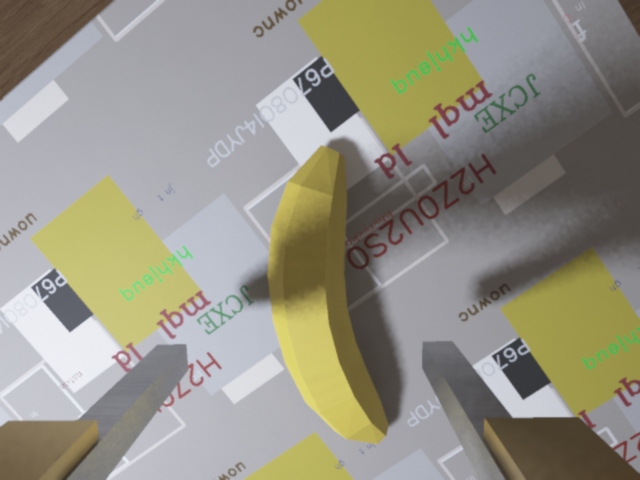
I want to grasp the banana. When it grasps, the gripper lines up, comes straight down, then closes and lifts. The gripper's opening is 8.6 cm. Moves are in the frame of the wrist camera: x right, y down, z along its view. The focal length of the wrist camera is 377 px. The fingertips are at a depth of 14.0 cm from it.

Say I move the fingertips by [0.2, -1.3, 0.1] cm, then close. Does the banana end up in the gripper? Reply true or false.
false
